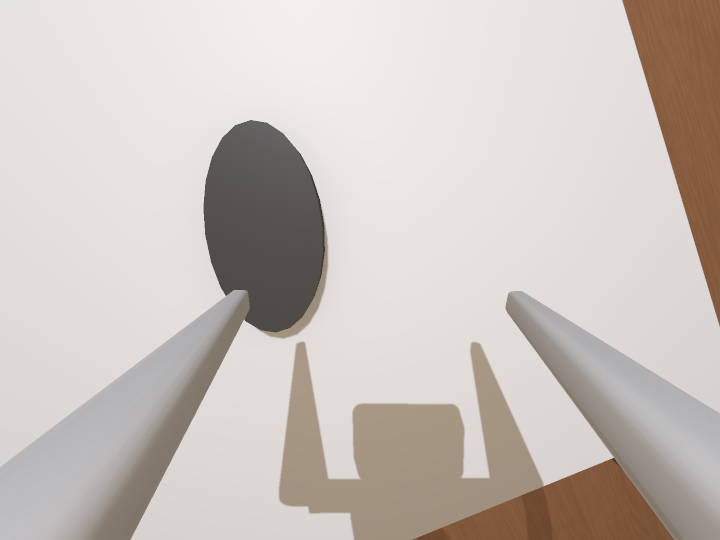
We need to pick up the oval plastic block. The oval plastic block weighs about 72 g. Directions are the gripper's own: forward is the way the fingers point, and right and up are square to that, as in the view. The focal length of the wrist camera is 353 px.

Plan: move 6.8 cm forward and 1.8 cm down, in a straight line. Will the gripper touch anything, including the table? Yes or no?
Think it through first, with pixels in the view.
Path of the gripper's tip: (378, 300) to (370, 272)
Height above the table: 7.8 cm to 0.8 cm
After 6.4 cm, a finger hits the oval plastic block at (278, 279).
Answer: Yes
